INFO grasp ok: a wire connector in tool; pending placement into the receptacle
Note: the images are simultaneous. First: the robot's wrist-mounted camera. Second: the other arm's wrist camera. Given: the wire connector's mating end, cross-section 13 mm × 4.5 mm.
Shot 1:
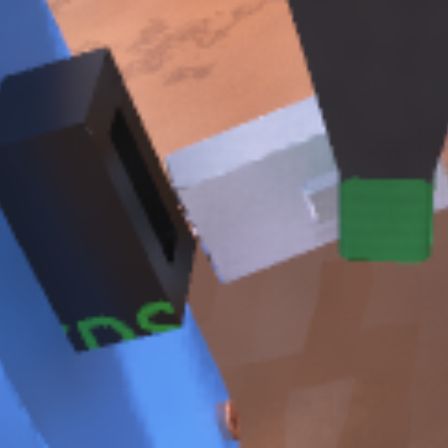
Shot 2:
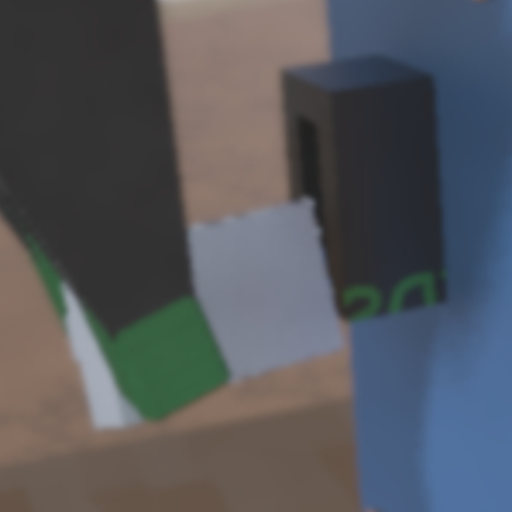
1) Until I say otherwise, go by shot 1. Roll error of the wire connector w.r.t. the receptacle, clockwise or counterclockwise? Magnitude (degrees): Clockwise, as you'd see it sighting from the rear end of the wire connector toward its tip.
Counterclockwise, 17°
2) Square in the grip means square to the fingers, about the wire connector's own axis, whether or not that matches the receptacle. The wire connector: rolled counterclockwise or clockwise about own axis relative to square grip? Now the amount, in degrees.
Counterclockwise, 17°
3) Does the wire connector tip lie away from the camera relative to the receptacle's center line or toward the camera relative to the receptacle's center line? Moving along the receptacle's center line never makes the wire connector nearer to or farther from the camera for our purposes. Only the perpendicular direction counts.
Away
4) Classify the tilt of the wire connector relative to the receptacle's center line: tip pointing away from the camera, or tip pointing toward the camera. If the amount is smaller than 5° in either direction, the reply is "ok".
Toward
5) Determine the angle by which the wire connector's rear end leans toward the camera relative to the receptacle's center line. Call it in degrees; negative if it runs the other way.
-11
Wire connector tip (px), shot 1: (193,222)
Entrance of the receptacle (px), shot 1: (144,186)
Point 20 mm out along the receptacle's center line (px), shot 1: (382,123)
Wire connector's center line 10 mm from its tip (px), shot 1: (304,177)
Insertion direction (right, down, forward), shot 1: [-0.94, 0.23, 0.26]
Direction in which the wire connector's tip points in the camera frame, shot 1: [-0.93, 0.36, 0.08]
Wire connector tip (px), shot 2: (315,275)
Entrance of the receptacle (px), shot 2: (312,193)
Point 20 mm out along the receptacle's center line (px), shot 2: (81,234)
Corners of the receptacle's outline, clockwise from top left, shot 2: (296,113), (317,123), (328,274), (307,260)
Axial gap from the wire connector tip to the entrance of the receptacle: 1 mm
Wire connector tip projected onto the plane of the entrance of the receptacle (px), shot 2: (330,272)
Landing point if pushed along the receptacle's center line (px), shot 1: (177,226)
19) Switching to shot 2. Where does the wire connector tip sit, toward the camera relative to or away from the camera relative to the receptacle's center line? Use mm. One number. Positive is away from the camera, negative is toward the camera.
-1
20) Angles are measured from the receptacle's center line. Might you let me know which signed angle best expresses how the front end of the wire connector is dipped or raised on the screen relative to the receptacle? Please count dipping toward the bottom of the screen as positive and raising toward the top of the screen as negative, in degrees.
-3°
